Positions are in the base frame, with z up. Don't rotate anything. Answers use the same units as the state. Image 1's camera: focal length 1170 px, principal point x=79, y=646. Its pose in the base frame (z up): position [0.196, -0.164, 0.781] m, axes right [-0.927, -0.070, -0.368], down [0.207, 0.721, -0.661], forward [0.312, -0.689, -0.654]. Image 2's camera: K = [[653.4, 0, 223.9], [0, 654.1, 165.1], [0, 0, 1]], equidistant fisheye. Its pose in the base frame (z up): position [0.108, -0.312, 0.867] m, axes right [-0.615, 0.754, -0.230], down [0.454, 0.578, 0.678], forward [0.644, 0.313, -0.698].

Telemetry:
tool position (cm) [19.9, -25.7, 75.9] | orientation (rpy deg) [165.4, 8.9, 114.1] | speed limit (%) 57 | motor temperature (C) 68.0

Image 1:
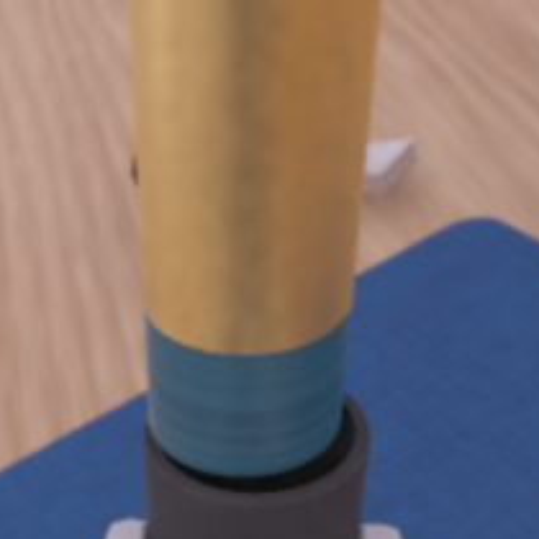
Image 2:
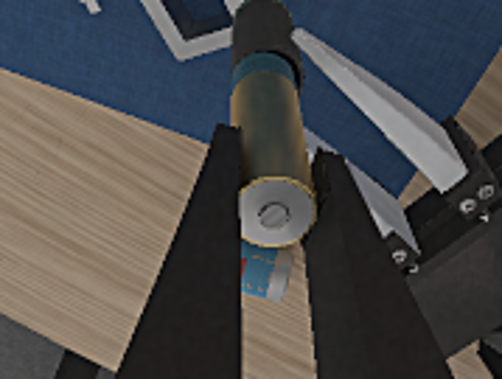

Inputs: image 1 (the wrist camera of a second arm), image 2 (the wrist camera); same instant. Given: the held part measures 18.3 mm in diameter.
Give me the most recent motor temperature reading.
68.0 C
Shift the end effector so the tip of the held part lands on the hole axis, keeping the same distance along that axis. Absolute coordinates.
[19.8, -25.6, 75.9]
